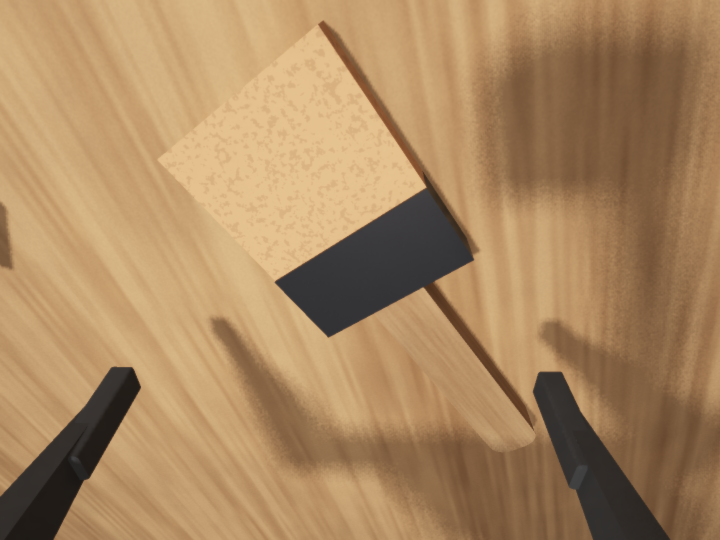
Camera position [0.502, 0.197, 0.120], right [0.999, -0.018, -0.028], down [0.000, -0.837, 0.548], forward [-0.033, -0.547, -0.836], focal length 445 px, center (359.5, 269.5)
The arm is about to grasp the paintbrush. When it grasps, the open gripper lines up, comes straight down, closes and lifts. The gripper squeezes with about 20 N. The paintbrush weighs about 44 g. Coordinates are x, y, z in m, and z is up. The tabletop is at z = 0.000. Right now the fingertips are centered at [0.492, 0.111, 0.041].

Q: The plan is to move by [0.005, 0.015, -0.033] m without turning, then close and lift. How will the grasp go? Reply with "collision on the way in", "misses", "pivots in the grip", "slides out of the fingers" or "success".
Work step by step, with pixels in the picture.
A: Open fingertips: [190, 259] and [528, 261]
Their height above the table: 0.007 m
Way in: clear.
The fingers overlap it by 0.006 m from their tips.
Width at the pads: 0.060 m
Once gripped, the pads press on it about 30° from head-on.
Weight: about 44 g
Center of mass: [382, 271], 0.010 m horizontally from the middle of where it's gripped
The pads can hold that.
Answer: success

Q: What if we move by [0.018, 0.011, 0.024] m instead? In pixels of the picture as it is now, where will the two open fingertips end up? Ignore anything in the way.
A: [157, 430] and [681, 438]

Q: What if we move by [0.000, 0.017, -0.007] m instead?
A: [132, 308] and [538, 311]
